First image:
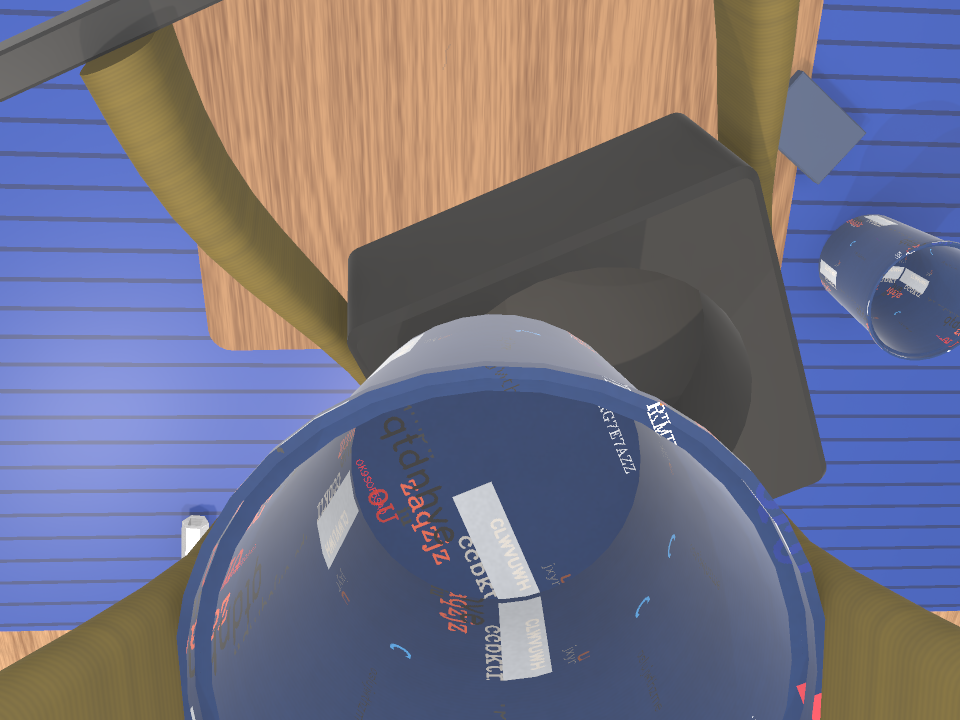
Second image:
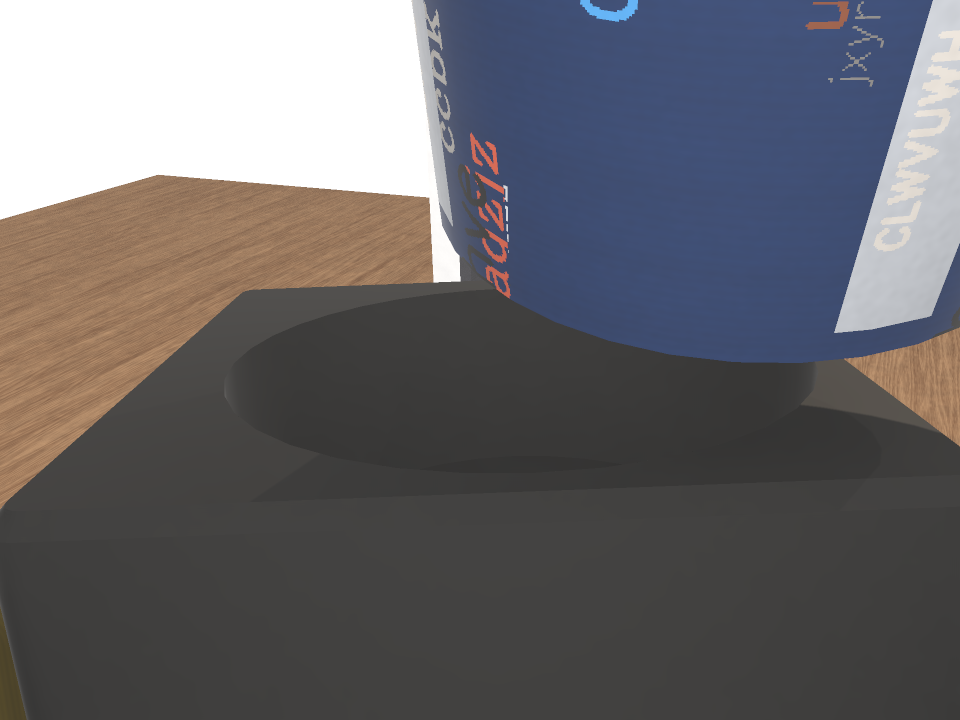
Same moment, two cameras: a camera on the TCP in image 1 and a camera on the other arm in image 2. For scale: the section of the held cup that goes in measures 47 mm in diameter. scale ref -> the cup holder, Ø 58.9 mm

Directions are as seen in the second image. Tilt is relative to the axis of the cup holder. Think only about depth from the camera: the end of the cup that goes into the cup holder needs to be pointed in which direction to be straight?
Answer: Toward the camera
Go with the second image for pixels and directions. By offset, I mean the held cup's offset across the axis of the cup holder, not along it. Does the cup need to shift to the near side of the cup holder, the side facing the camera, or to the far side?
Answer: far
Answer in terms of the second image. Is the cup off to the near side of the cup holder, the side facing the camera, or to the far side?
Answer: near
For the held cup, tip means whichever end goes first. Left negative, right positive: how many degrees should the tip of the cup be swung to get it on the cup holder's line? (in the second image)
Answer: 2.7°
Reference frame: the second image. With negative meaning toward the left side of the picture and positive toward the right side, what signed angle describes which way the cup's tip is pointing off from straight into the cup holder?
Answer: -2.7°
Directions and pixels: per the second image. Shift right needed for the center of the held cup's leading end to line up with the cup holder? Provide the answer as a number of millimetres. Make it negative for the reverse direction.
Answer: -18.4
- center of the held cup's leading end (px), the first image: (495, 462)
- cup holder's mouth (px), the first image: (592, 417)
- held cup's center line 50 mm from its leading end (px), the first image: (499, 617)
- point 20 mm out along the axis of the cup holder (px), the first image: (622, 487)
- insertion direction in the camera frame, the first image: [-0.13, -0.49, 0.86]
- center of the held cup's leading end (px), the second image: (715, 190)
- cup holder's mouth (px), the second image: (516, 352)
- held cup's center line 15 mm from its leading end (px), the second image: (740, 8)
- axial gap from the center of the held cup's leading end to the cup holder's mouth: 17.3 mm
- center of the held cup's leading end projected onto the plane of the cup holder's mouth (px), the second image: (707, 383)
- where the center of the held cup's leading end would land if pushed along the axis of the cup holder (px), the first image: (481, 402)
